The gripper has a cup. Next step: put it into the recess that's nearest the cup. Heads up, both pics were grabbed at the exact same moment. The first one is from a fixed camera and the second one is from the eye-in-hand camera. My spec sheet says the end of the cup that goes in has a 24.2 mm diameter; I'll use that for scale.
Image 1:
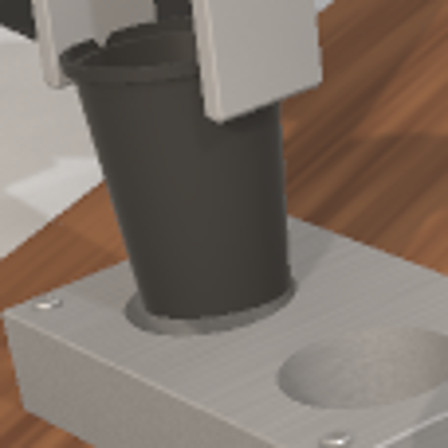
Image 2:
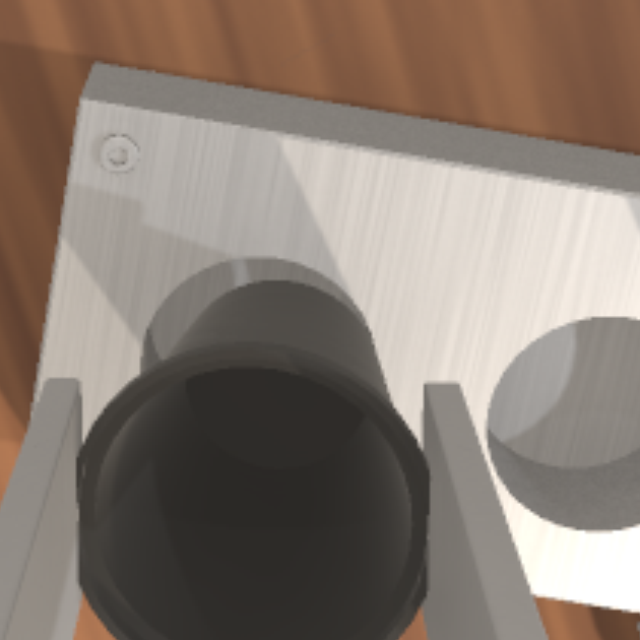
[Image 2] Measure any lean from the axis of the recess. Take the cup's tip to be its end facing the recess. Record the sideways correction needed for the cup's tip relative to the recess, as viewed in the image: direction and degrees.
Left, 4°
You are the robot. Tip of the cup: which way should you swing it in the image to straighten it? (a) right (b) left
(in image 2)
b
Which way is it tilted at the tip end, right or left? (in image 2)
right
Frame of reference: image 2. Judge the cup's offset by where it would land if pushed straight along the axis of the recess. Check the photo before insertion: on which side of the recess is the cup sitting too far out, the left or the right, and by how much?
The right, 2 mm
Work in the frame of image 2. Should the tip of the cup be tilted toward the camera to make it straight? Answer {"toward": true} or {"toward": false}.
{"toward": true}
